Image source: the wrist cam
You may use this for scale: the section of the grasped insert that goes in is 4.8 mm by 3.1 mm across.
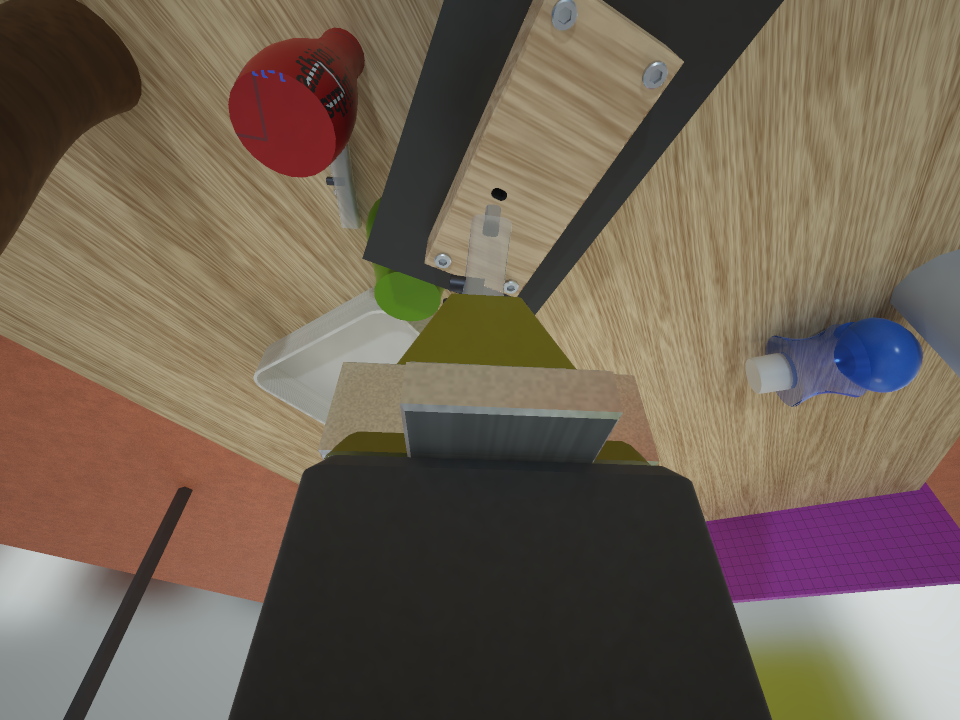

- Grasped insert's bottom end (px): [493, 208]
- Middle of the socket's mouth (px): [499, 194]
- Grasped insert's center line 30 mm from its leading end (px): [483, 287]
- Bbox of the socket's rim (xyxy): [491, 187, 507, 200]
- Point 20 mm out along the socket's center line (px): [500, 228]
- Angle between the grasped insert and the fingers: 14°
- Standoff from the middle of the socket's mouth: 11 mm
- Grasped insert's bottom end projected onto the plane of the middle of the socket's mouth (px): [492, 191]
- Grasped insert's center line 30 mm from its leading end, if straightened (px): [495, 268]
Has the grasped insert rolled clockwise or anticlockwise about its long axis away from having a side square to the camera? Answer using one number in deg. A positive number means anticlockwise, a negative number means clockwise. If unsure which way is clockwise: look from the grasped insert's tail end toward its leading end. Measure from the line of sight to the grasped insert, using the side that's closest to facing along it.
0
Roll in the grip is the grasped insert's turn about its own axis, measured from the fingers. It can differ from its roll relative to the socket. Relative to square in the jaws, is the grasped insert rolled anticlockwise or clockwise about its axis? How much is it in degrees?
Clockwise, 1°
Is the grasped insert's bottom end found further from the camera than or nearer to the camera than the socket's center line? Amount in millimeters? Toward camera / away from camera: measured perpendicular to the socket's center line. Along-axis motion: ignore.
Nearer, 1 mm
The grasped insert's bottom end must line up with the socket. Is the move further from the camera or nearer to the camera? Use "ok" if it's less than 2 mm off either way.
ok
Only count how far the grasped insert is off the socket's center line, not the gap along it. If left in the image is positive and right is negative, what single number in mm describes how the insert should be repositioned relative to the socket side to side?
-2 mm
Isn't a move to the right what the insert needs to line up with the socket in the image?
Yes
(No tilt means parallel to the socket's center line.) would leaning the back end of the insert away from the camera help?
no
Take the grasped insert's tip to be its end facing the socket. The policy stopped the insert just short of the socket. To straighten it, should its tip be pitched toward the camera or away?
Its tip should be pitched away from the camera.
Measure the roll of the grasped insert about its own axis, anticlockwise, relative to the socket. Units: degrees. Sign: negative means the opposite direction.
+21
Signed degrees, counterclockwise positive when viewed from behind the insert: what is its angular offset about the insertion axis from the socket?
+21
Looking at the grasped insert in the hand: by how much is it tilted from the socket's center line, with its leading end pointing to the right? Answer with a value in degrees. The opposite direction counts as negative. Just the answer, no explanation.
+7
